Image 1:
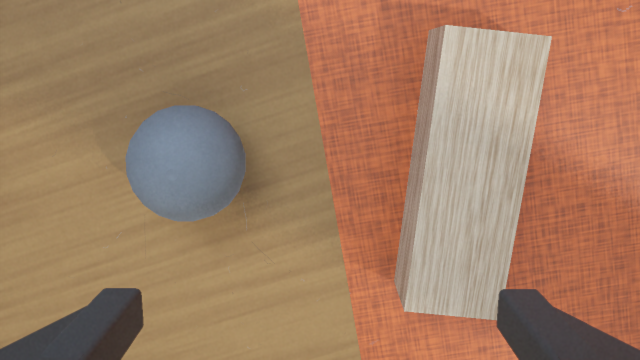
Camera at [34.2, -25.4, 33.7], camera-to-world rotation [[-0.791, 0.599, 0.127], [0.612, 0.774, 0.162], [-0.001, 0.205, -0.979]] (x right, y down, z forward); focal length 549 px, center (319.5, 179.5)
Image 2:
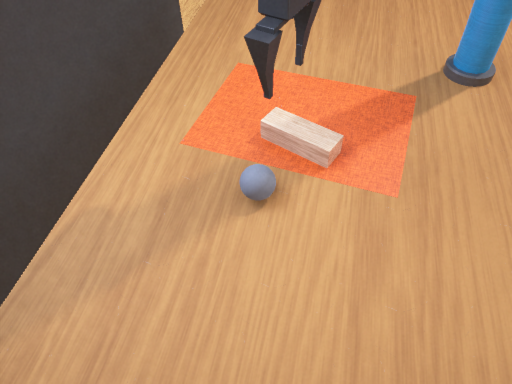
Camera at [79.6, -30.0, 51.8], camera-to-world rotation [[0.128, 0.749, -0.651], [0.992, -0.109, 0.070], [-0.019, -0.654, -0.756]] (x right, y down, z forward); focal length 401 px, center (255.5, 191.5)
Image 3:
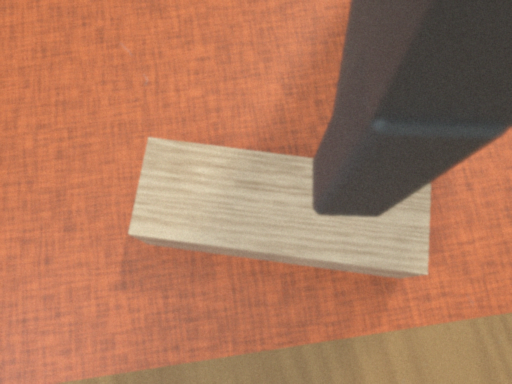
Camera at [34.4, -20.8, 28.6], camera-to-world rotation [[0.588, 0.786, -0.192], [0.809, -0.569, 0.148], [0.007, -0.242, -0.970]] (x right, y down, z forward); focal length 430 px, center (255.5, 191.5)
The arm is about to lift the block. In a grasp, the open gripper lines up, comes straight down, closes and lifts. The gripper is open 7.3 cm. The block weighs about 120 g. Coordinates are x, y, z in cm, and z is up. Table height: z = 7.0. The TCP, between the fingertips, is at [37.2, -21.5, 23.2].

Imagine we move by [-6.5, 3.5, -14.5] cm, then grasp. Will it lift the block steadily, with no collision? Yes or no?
Yes

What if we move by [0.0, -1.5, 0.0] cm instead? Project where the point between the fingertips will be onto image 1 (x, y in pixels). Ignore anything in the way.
[274, 253]

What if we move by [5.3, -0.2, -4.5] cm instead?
[176, 340]

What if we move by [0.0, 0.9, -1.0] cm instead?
[345, 319]

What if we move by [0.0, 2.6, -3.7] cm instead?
[377, 320]

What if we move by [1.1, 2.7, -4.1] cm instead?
[345, 338]

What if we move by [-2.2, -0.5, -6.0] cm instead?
[366, 171]
